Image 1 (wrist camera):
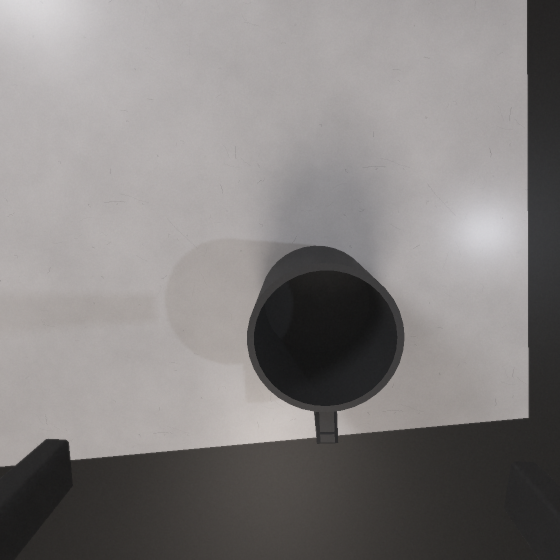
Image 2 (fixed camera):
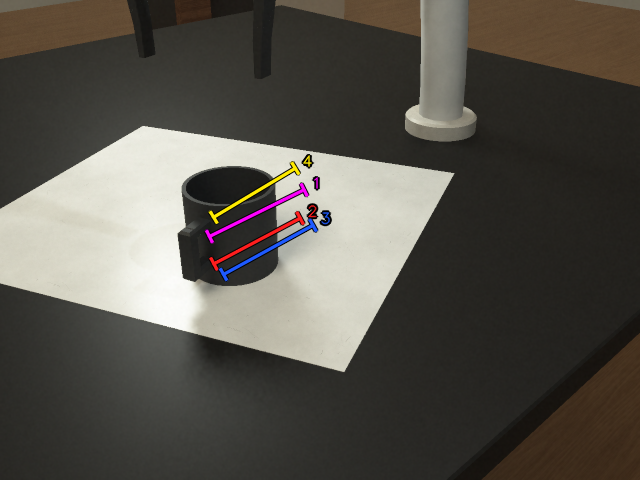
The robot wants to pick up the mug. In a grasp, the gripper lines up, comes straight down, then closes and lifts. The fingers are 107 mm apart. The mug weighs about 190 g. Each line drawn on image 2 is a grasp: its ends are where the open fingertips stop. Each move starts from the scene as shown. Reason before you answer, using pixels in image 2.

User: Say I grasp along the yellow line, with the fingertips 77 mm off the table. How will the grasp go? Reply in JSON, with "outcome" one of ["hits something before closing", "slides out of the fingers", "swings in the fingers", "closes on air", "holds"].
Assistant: Open fingertips: (213, 217) and (295, 168)
Way in: clear.
Between the pads: nothing. They close 2 mm short of it.
Answer: {"outcome": "closes on air"}

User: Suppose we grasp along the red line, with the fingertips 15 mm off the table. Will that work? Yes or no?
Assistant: Open fingertips: (213, 263) and (300, 218)
Way in: a finger hits the mug at (203, 203).
Answer: No
